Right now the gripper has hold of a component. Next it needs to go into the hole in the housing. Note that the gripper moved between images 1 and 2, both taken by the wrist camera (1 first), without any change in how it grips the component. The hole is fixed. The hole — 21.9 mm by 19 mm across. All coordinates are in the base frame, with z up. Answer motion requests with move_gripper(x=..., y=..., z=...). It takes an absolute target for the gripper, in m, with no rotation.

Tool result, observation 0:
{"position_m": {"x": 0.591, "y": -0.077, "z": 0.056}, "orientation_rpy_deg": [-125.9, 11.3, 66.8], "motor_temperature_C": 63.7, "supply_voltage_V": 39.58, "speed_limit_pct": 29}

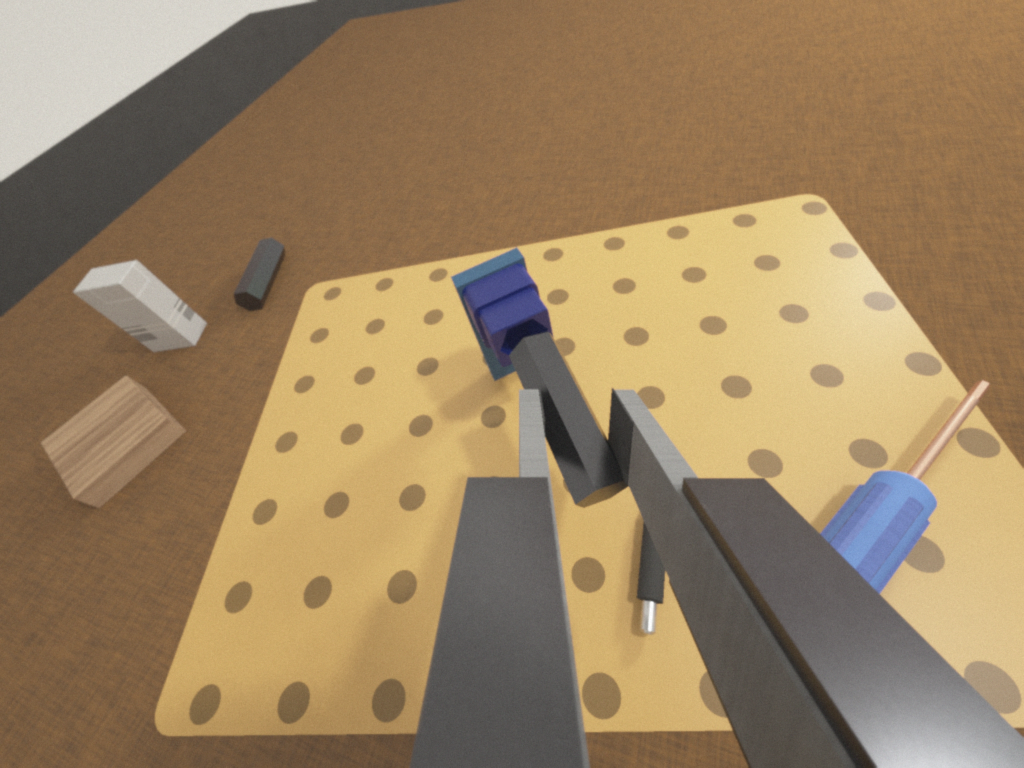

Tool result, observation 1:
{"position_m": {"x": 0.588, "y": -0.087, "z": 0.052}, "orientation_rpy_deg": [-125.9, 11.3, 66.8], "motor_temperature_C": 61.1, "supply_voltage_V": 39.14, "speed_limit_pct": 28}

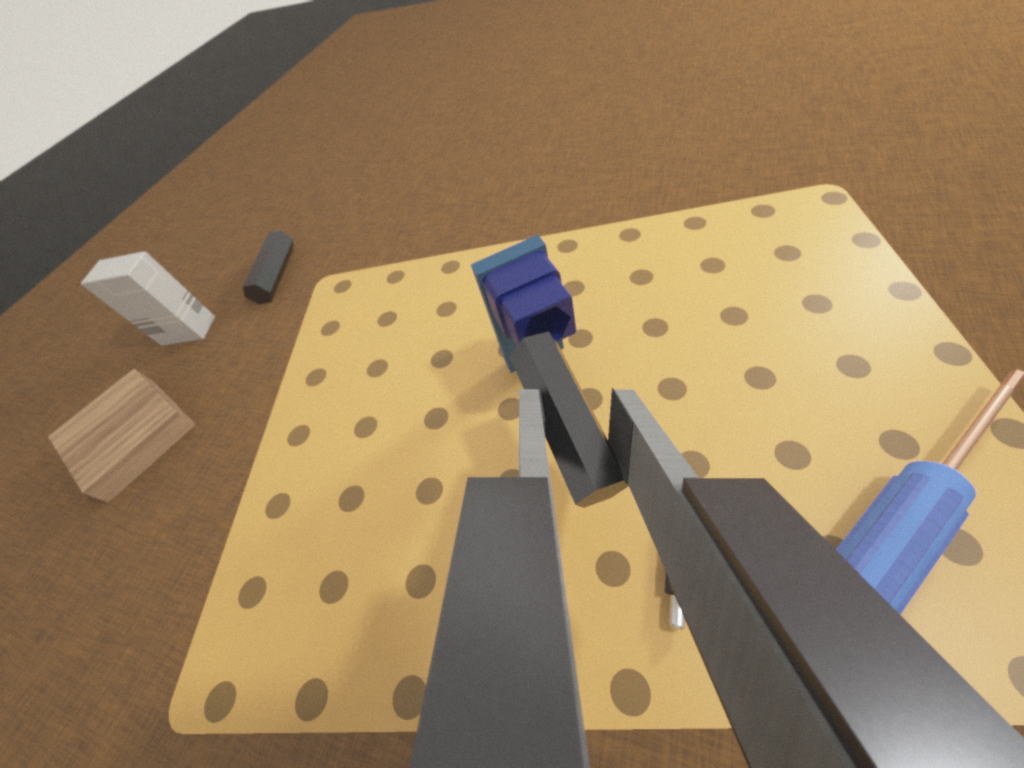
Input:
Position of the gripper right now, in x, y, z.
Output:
{"x": 0.588, "y": -0.087, "z": 0.052}

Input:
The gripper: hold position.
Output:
move_gripper(x=0.588, y=-0.087, z=0.052)

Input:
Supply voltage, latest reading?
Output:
39.14 V
